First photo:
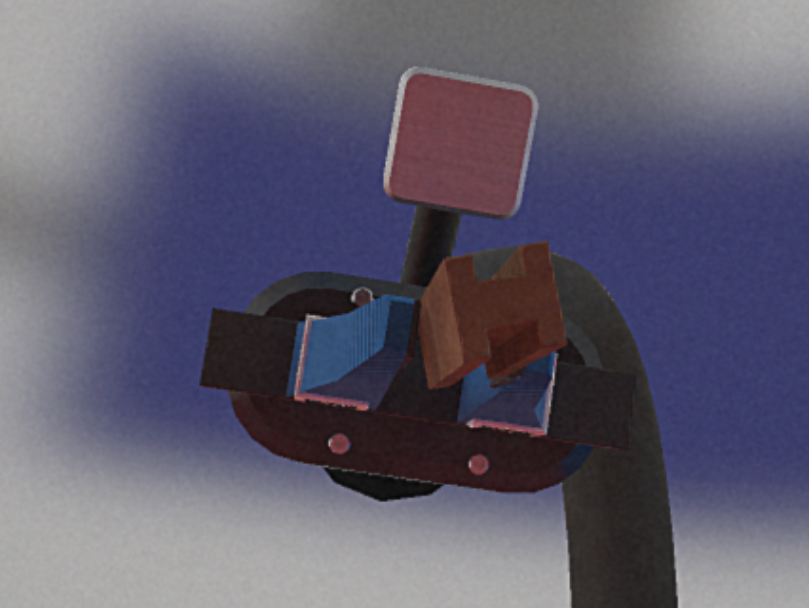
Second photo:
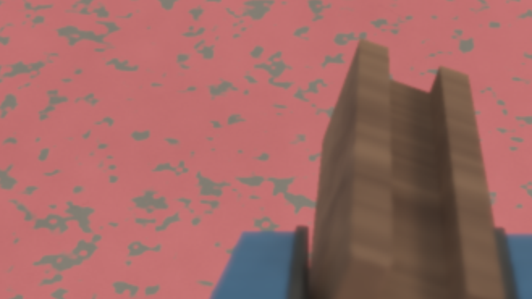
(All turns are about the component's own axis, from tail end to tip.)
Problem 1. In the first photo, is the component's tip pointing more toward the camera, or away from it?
toward
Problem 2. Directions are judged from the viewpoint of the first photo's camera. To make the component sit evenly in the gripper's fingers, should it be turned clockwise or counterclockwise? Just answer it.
clockwise
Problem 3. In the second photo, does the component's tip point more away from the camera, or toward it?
away
